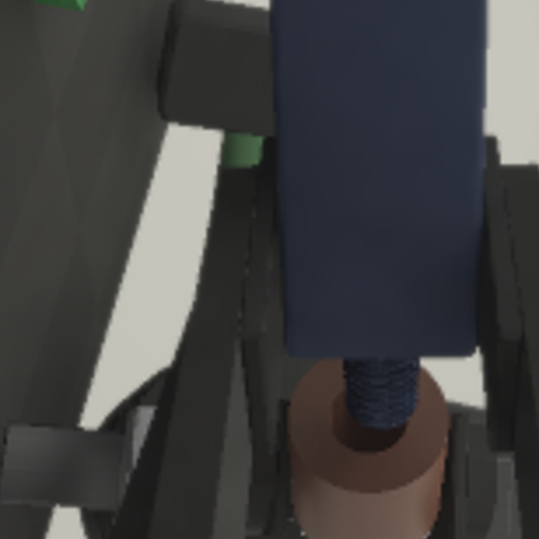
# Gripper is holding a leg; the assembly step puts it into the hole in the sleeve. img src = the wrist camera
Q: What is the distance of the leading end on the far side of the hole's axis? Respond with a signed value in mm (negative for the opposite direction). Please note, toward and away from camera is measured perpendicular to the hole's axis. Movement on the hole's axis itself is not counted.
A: -1
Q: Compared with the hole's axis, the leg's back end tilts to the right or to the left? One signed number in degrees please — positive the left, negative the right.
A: 2
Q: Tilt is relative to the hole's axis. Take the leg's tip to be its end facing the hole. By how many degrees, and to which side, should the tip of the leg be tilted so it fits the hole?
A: 2° to the left
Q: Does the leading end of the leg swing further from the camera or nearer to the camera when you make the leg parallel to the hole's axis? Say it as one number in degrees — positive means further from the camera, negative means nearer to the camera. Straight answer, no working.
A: 8
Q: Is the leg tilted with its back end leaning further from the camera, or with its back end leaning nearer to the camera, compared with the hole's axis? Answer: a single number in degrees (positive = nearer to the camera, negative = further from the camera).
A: -8
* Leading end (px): [381, 399]
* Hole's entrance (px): [368, 416]
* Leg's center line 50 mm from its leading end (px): [379, 98]
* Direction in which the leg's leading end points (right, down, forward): [0.02, 0.81, 0.59]
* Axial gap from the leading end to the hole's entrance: 7 mm
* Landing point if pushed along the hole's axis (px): [380, 427]
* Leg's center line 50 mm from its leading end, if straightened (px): [394, 143]
